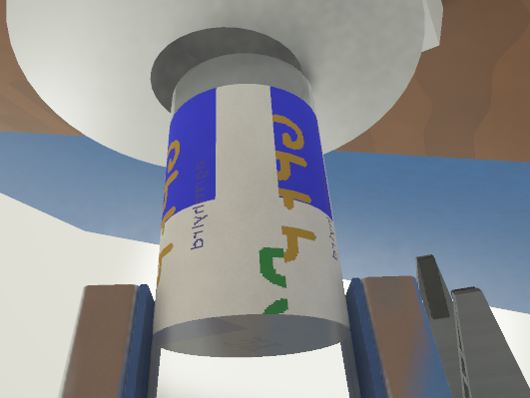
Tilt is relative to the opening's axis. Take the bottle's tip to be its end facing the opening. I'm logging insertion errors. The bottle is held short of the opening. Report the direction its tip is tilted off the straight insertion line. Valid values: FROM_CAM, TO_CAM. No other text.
FROM_CAM
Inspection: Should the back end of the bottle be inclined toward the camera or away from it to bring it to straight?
The back end should be inclined 2° away from the camera.
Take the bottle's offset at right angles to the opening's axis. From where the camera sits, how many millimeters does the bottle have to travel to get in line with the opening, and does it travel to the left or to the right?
4.8 mm, to the left
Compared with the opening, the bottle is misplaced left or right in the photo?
Right
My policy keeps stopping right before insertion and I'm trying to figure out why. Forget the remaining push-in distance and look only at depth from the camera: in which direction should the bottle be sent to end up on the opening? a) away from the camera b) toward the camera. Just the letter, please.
b
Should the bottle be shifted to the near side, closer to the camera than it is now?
Yes
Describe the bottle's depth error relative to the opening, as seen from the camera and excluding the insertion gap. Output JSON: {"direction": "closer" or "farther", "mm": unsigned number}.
{"direction": "farther", "mm": 6.1}
